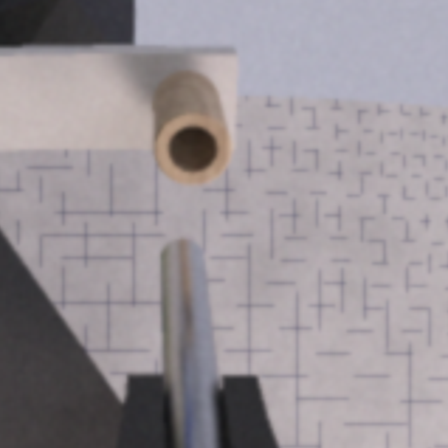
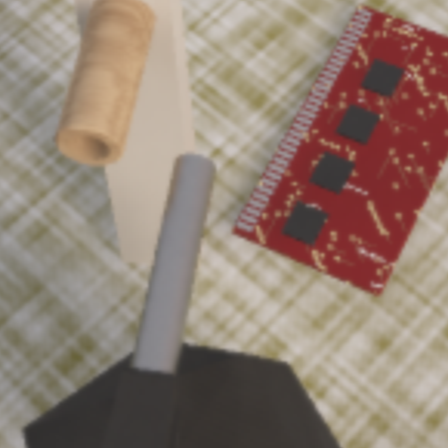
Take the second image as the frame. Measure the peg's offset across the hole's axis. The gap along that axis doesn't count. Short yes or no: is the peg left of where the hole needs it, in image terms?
No
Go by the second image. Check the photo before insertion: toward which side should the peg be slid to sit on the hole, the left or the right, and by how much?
The left, 17 mm
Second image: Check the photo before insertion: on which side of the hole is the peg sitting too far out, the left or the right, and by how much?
The right, 17 mm
